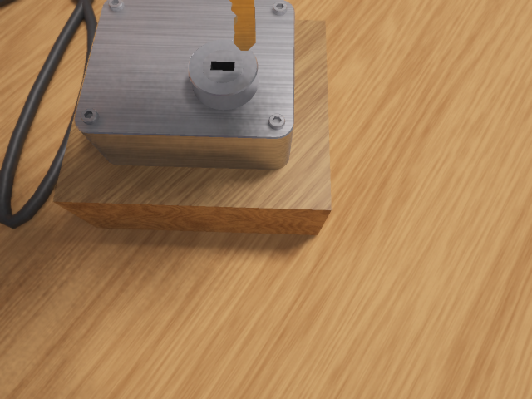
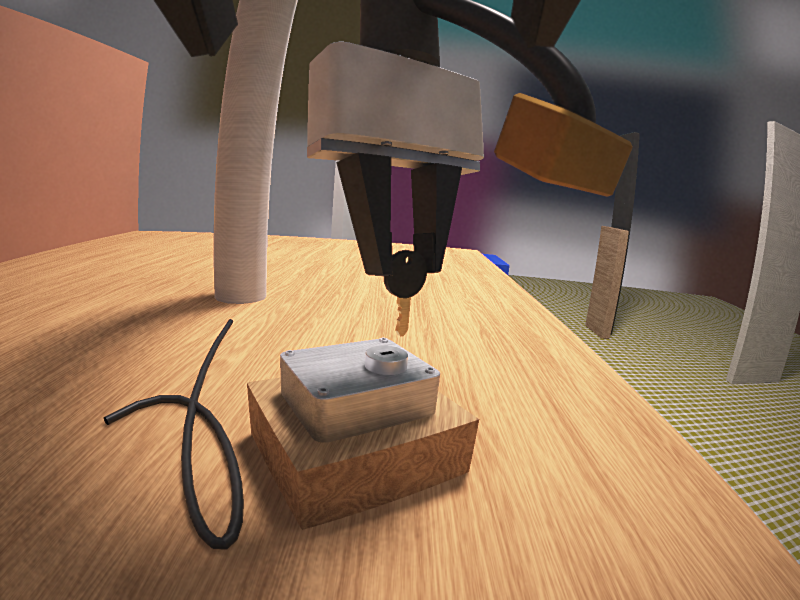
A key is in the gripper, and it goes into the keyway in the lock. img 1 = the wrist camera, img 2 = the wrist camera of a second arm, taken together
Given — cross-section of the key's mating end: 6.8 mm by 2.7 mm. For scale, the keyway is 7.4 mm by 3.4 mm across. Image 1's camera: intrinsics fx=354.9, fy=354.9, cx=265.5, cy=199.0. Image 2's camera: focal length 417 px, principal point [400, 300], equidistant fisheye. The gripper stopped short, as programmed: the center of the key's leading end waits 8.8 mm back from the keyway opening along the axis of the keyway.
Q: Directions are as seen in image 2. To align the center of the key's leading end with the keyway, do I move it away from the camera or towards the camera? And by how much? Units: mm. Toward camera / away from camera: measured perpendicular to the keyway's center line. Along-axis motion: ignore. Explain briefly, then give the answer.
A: Image 2: tip at [400, 335], keyway at [386, 353]
Image 1: tip at [244, 46], keyway at [222, 66]
Let g be the gap along the axis, d the offset away from image 2's camera, and s the offset to the right in image 2
s ≈ 6.4 mm
In image 2 it looks 9.5 mm out along the axis: 0.93 g + 0.38 d - 0.01 s = 9.5
In image 1 it looks 7.0 mm across the axis (right is positive): 0.71 d + 0.71 s = 7.0
Solving: g = 8.9 mm, d = 3.5 mm
So: towards, 3.5 mm
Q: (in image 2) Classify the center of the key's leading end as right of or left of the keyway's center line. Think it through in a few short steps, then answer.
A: Tip at [400, 335], keyway at [386, 353]
Gap along the axis ≈ 8.8 mm
Pushed straight in, it lands at [399, 351]
Its miss has a component of 12.3 px right
Scale that way ≈ 1.94 px/mm
Offset = 12.3 / 1.94 = 6.3 mm
So: right
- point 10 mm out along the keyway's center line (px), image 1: [218, 41]
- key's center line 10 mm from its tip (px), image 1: [242, 18]
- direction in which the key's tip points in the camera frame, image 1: [0.00, 0.34, 0.94]
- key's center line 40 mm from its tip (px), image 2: [407, 258]
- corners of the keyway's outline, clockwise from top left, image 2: [378, 352], [391, 350], [394, 353], [382, 355]
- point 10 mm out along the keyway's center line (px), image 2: [388, 334]
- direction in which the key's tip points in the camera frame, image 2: [-0.08, 0.96, 0.25]
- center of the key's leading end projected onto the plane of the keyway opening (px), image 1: [246, 68]
